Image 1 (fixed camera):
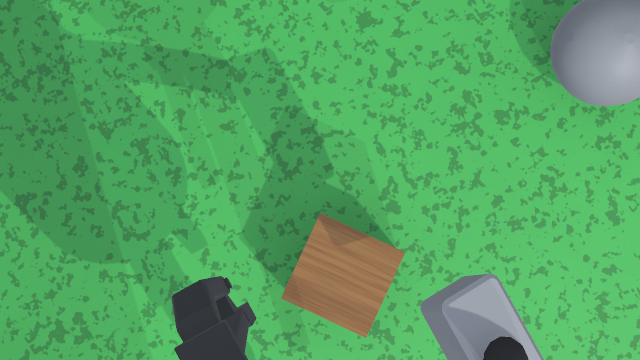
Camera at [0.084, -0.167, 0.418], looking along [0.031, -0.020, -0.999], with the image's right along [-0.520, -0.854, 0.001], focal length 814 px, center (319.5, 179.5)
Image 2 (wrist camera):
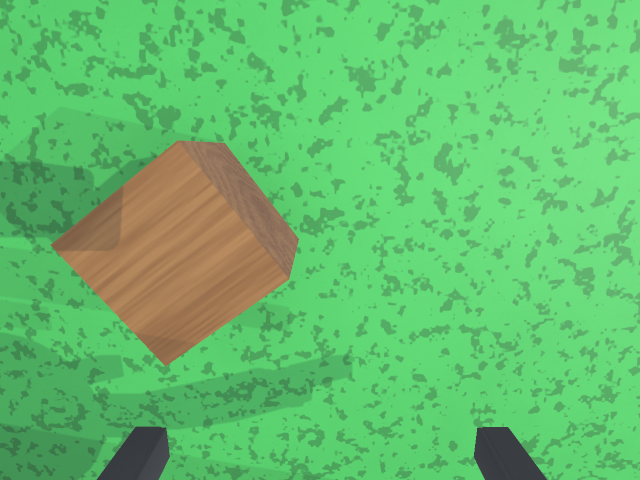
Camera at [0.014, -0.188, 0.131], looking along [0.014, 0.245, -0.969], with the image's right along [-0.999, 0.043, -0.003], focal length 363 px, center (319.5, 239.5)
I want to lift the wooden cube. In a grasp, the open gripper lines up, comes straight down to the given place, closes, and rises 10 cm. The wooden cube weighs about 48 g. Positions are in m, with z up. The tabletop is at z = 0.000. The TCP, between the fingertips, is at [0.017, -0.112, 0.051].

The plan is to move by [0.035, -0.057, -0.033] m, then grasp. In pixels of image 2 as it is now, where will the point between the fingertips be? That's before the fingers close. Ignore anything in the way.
[204, 215]

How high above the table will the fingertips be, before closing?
0.017 m

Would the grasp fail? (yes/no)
no

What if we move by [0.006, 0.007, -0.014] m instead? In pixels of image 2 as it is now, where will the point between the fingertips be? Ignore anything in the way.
[303, 425]

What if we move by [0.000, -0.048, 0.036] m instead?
[307, 359]

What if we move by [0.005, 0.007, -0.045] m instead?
[309, 368]

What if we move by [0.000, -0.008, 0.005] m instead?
[320, 430]

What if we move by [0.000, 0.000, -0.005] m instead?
[322, 428]
